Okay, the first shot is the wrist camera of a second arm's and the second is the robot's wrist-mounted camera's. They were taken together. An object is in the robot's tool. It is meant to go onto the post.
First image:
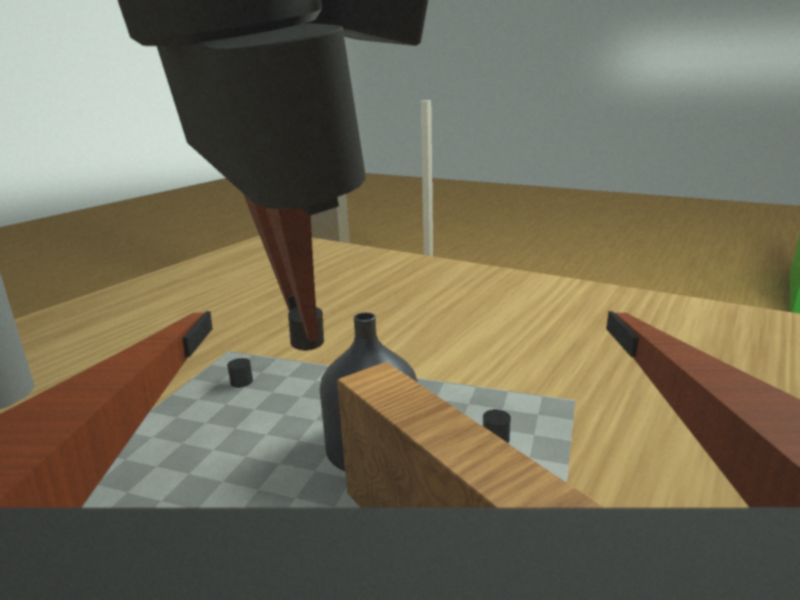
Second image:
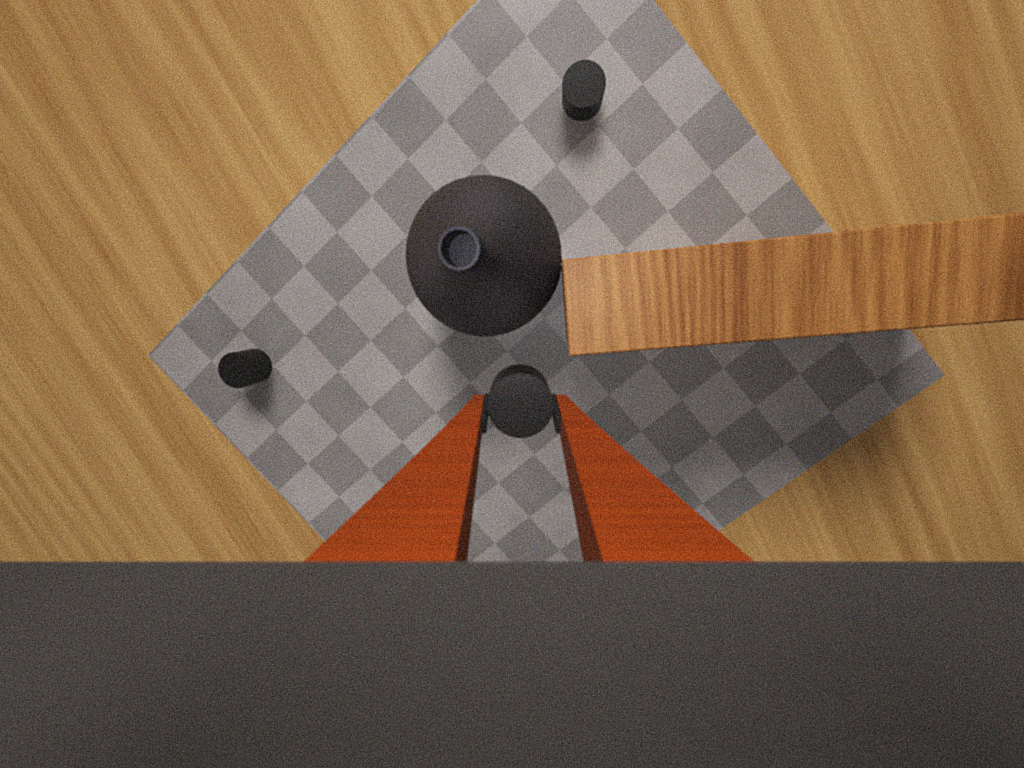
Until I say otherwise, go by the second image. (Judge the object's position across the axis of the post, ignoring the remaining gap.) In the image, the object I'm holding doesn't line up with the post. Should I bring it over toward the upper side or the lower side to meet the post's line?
upper
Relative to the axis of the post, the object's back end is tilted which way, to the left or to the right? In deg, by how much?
right, 5.6°
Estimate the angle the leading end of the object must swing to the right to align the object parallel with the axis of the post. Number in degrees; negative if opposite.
5.6
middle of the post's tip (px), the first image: (364, 316)
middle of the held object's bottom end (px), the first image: (307, 342)
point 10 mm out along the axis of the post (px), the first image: (363, 299)
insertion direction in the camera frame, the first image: [0.03, 0.93, 0.38]
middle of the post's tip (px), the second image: (458, 248)
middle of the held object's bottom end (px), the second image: (519, 393)
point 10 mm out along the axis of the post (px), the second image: (450, 245)
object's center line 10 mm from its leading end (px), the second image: (520, 400)
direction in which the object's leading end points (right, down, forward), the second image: [0.00, -0.19, 0.98]
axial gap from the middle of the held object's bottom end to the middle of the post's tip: 2.5 mm
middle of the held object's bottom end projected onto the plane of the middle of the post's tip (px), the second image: (520, 391)
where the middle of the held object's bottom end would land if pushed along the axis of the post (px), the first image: (307, 346)
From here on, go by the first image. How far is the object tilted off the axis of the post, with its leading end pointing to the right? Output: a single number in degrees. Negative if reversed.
-2.2
